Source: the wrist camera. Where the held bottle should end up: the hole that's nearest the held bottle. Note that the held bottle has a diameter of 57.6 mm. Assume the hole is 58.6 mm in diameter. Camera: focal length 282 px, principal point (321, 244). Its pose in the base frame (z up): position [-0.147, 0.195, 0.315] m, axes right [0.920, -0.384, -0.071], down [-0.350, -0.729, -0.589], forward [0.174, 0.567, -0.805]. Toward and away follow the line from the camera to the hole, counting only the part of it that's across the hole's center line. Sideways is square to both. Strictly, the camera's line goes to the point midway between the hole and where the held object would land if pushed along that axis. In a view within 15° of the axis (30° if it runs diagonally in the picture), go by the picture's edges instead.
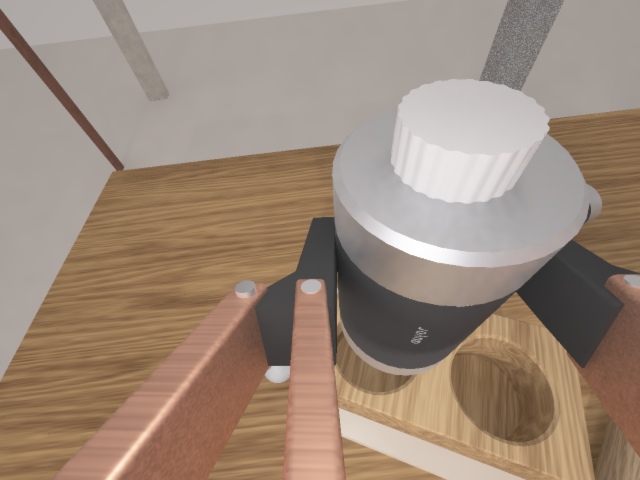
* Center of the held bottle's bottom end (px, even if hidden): (395, 316)
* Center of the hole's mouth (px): (375, 344)
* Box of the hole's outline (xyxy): [333, 304, 419, 391]
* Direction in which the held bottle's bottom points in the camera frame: [0.07, 0.59, 0.81]
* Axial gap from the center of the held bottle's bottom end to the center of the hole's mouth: 58 mm
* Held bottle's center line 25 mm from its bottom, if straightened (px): (403, 294)
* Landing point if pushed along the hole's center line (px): (383, 348)
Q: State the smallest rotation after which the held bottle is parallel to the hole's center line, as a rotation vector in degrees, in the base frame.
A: [0, 0, 0]
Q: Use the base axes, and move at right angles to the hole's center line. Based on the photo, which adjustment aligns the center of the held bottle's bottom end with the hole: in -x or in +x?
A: -x
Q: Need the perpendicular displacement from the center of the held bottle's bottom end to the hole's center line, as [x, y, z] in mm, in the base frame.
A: [-3.9, 4.8, 0.0]
